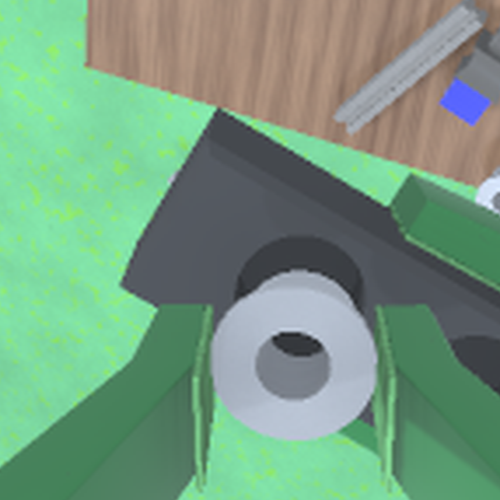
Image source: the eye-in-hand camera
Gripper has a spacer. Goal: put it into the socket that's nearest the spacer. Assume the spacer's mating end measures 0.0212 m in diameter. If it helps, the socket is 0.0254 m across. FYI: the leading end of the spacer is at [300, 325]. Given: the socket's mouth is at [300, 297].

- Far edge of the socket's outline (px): [301, 357]
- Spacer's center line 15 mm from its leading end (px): [294, 358]
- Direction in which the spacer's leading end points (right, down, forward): [0.09, -0.25, 0.97]
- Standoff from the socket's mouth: 11.0 mm
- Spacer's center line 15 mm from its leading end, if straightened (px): [301, 358]
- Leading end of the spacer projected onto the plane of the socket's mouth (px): [300, 303]

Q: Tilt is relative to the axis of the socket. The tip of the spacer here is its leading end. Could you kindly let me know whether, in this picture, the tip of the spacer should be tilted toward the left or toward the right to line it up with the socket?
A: The tip should be tilted toward the left.

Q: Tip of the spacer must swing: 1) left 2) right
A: 1
